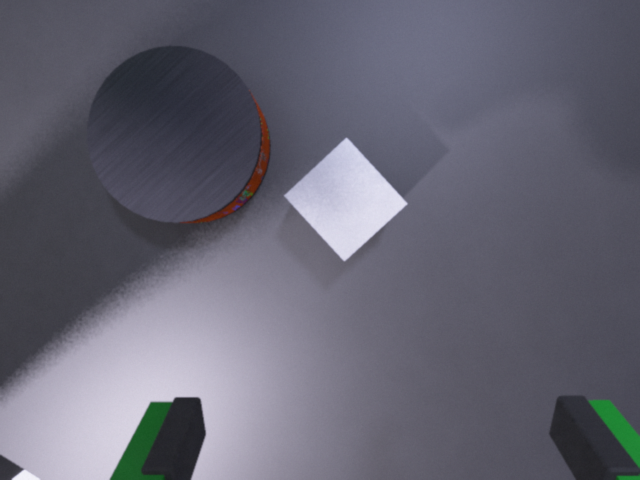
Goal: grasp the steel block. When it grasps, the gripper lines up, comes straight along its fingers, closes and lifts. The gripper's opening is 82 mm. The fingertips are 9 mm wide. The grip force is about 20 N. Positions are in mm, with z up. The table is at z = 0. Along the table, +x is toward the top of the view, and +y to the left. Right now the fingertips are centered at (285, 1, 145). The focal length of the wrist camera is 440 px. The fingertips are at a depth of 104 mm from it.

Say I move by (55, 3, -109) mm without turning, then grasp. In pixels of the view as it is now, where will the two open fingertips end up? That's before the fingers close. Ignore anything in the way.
(262, 205) and (433, 202)

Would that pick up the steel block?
Yes
